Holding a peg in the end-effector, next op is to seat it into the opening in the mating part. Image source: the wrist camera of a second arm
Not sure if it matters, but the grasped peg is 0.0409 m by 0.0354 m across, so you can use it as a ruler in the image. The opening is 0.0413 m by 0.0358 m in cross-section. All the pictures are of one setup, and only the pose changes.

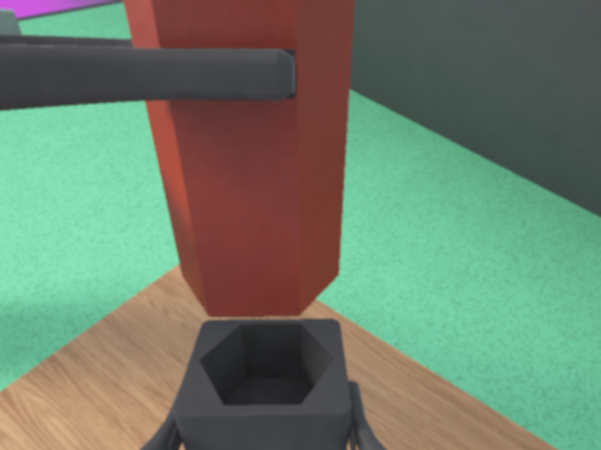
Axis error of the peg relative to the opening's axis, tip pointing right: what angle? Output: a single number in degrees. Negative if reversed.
0
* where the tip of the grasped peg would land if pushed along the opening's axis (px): (267, 359)

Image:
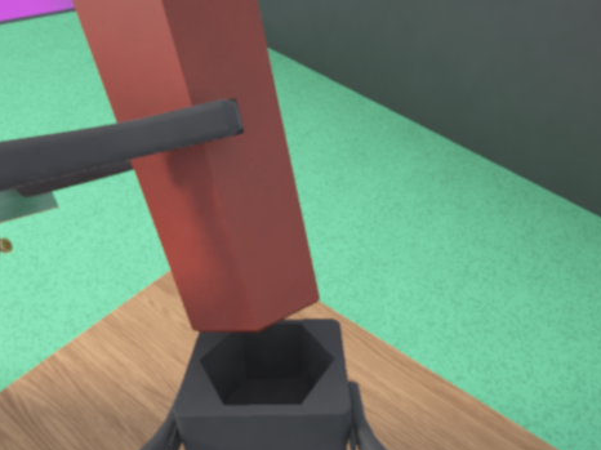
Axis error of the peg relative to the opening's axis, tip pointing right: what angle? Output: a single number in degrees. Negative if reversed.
+10
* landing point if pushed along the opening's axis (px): (261, 345)

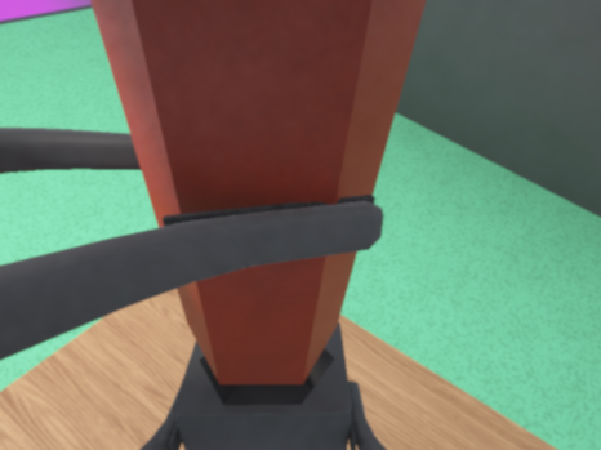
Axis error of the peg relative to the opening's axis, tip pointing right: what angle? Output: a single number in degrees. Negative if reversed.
-2
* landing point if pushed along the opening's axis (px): (266, 365)

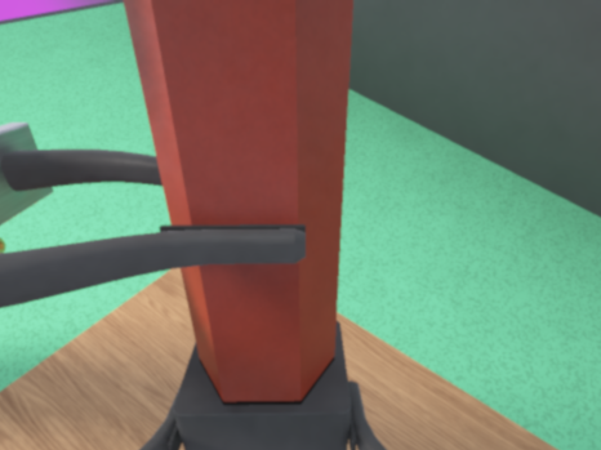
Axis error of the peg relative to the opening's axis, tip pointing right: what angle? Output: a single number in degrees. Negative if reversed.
0
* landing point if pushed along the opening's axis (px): (267, 359)

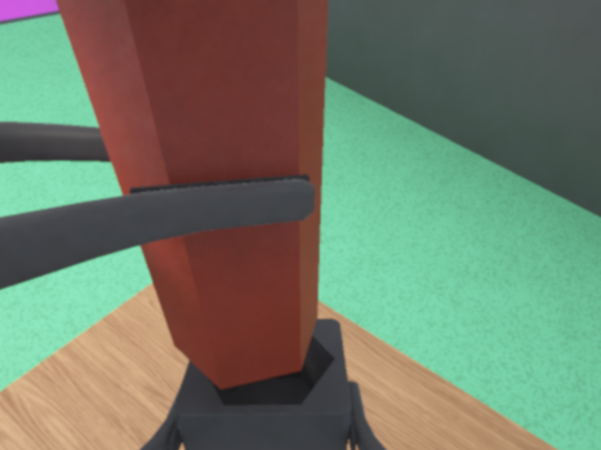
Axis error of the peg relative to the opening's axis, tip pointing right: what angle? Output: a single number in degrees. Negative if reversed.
+1
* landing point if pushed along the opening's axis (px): (252, 362)

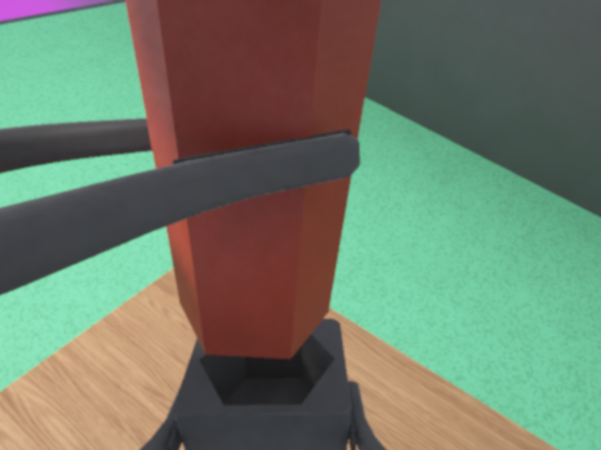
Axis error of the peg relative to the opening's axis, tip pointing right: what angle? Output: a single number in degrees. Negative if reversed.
-4
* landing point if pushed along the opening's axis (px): (259, 359)

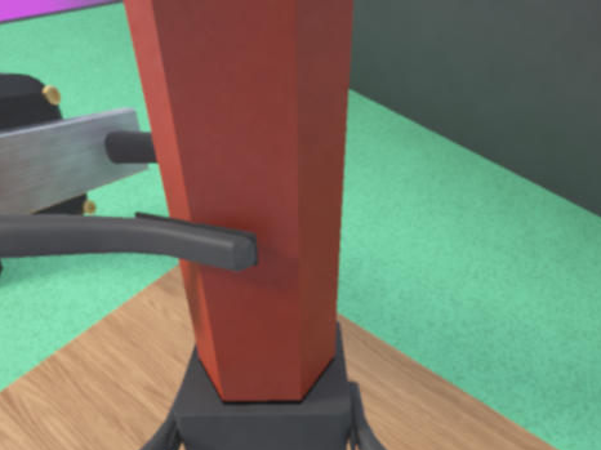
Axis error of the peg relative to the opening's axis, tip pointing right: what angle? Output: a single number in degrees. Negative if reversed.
0
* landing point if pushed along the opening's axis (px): (267, 359)

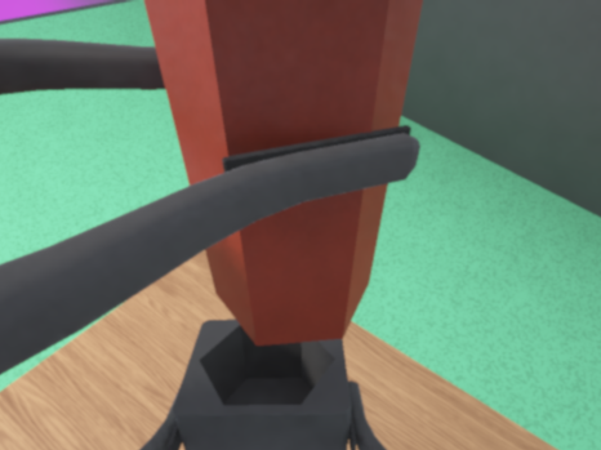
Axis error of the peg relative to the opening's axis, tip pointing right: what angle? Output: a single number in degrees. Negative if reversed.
+1
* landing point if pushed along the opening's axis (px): (295, 359)
